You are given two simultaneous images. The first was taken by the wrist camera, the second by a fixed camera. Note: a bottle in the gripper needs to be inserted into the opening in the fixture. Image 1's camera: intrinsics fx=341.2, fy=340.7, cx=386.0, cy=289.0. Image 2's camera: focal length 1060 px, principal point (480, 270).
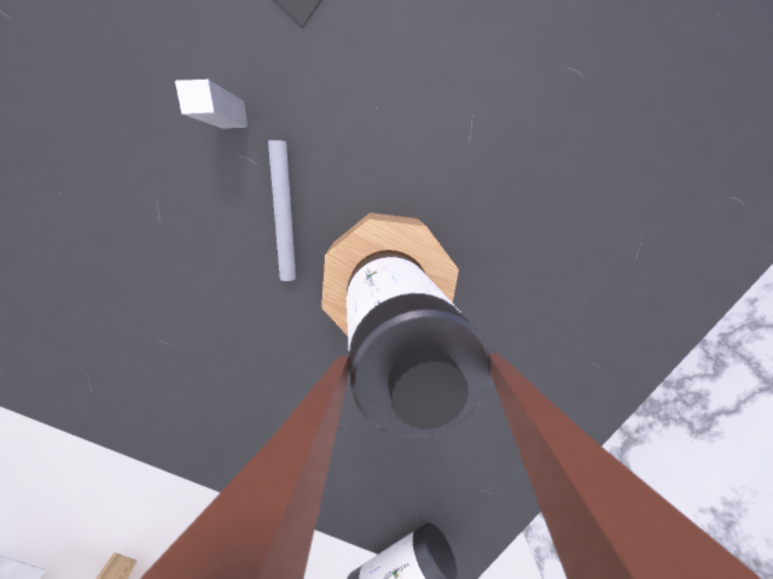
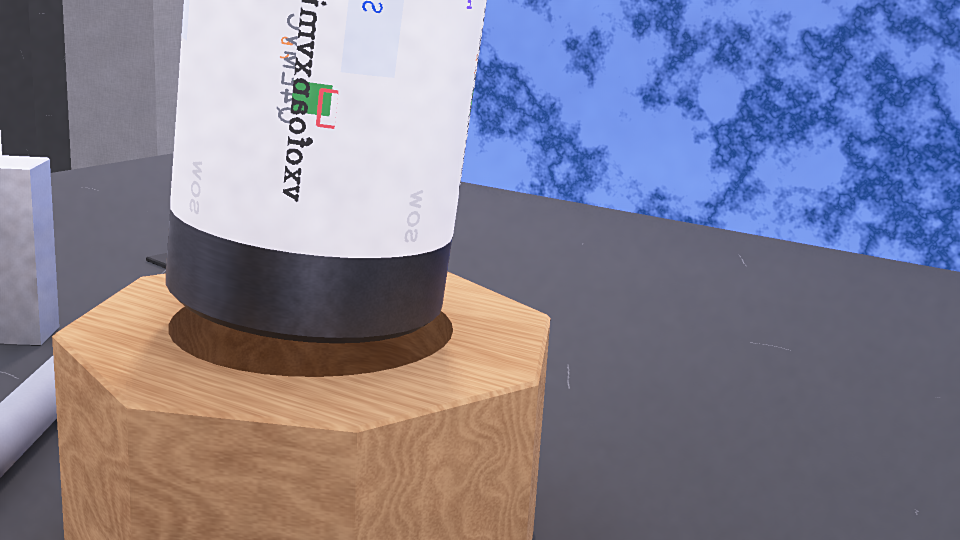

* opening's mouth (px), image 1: (388, 289)
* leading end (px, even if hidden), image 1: (386, 291)
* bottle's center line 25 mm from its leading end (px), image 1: (391, 302)
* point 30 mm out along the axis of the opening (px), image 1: (390, 302)
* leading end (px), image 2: (306, 296)
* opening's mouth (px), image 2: (313, 323)
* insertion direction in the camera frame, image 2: [-0.06, 0.96, 0.28]
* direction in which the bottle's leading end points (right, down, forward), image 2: [-0.15, 0.95, 0.27]
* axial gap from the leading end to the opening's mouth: 6.2 mm
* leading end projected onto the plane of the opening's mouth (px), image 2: (305, 322)
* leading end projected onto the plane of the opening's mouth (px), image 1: (386, 289)
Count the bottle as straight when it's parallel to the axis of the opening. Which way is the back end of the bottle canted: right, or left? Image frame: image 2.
It's canted right.
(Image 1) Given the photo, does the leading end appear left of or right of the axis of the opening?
left
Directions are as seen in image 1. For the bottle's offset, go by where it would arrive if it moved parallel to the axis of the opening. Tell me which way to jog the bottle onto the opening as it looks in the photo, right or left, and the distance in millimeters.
Right, 1.7 millimeters
